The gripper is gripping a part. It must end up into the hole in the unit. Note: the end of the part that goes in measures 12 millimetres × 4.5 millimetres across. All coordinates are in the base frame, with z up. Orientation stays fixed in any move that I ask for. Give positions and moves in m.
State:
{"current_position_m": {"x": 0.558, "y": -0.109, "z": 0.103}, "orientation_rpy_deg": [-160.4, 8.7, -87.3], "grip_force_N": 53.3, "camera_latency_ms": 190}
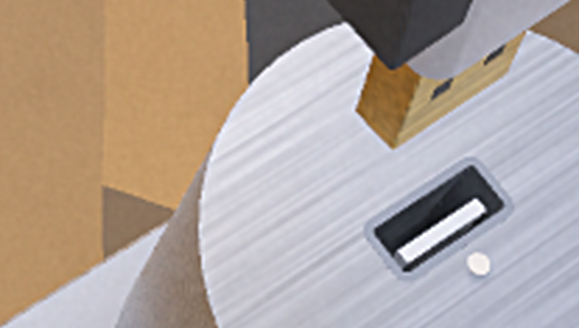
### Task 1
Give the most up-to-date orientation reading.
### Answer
[-160.4, 8.7, -87.3]
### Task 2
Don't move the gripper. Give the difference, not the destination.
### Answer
{"x": 0.000, "y": 0.000, "z": 0.000}
